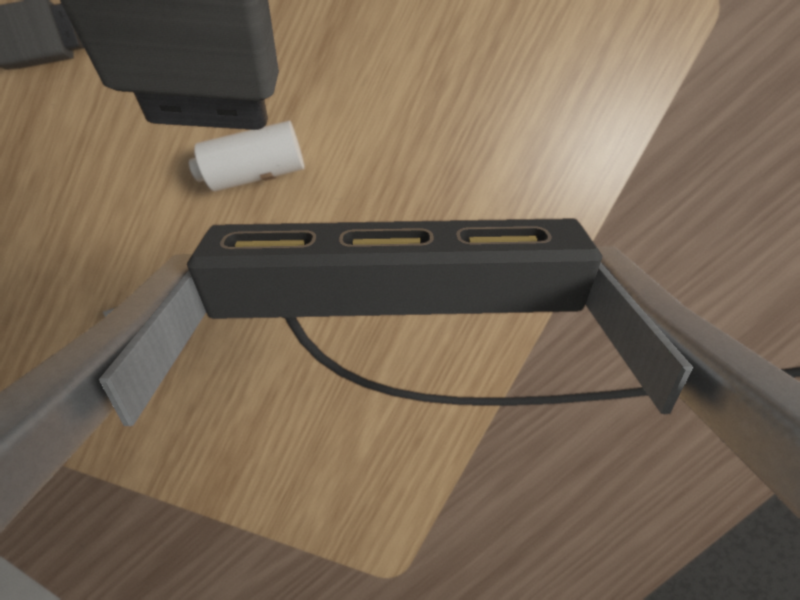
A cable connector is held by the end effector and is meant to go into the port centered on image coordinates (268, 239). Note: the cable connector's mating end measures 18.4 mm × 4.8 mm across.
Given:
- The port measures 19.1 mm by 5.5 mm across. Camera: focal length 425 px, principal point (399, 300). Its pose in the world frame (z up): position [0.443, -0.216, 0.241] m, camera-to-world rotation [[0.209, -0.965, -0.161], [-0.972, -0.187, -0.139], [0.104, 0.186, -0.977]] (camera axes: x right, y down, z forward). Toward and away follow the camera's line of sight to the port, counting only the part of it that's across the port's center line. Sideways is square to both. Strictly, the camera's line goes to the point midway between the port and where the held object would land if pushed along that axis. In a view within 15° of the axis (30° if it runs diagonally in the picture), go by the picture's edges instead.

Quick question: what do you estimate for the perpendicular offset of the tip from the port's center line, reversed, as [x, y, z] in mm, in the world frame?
[5.1, -1.2, -8.3]
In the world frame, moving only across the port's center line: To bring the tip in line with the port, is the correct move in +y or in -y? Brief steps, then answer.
Move right ≈ 4.8 mm, along [0.39, -0.90, -0.22]
Move away from the camera ≈ 8.5 mm, along [0.38, 0.37, -0.84]
y: 4.8 × -0.9 + 8.5 × 0.37 = -1.2 mm
=> -y
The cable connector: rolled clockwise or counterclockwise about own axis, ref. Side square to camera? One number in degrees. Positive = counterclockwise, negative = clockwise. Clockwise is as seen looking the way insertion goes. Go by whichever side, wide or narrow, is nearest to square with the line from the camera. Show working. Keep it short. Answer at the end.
Across its tip, its midline runs from (147, 114) to (267, 122)
Square to the camera, that would run from (145, 129) to (266, 109)
So it's rolled about 22° clockwise
=> -22
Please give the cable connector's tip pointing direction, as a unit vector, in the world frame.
[-0.67, -0.13, -0.73]
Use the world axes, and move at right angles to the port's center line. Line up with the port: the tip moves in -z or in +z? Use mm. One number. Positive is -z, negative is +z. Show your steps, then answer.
Move right ≈ 4.8 mm, along [0.39, -0.90, -0.22]
Move away from the camera ≈ 8.5 mm, along [0.38, 0.37, -0.84]
z: 4.8 × -0.22 + 8.5 × -0.84 = -8.2 mm
=> 8.2
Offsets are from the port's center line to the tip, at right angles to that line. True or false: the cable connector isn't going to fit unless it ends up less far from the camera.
False
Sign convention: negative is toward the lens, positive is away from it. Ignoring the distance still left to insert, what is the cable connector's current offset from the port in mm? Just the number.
-8.5
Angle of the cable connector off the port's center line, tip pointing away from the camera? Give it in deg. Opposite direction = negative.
18
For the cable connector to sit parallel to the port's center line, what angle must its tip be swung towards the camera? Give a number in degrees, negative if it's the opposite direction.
18
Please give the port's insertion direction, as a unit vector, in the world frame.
[-0.84, -0.24, -0.49]
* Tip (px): (208, 118)
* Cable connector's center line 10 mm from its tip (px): (187, 54)
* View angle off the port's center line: 60 degrees
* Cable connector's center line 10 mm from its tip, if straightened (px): (187, 45)
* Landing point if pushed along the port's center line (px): (250, 265)
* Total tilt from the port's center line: 18 degrees
